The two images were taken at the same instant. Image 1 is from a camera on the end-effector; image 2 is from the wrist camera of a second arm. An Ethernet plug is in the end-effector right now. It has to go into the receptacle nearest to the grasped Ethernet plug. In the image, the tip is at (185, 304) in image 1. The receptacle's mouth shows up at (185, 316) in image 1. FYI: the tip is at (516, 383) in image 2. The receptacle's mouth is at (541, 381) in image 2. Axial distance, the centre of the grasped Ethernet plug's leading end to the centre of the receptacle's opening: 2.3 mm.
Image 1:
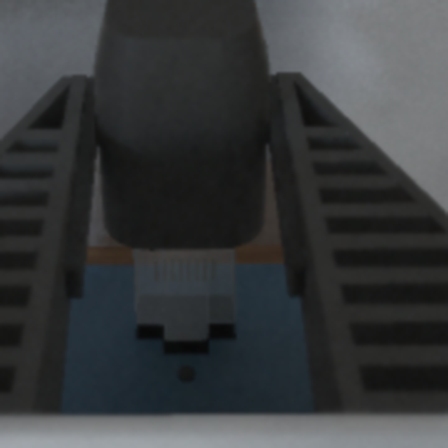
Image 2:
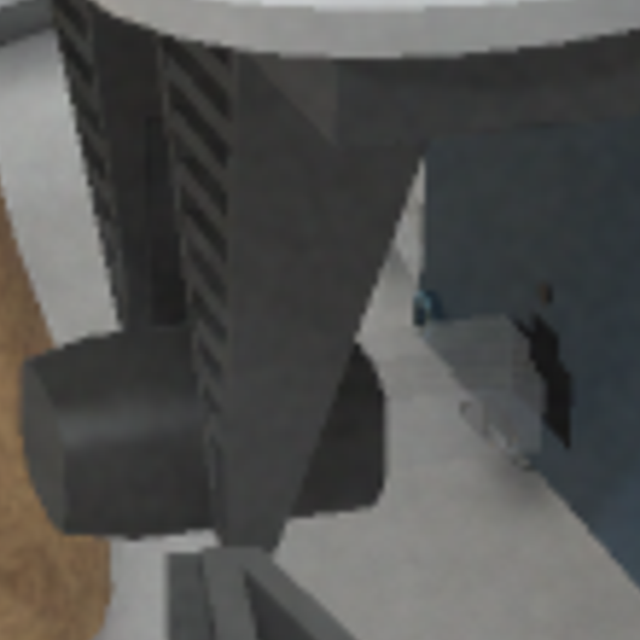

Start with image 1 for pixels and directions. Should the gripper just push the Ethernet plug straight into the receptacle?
Yes. It's lined up and straight, so push it straight in.
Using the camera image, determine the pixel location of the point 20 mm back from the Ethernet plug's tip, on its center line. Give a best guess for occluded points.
(183, 174)
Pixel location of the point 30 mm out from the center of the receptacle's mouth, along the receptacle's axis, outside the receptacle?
(182, 118)
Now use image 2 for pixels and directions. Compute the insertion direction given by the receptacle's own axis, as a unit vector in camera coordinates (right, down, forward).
[0.98, -0.11, 0.16]
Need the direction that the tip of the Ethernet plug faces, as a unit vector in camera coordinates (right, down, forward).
[0.98, -0.11, 0.16]
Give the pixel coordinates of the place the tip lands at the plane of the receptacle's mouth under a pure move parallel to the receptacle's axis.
(541, 380)
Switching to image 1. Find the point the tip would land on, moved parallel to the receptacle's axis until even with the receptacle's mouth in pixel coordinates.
(185, 317)
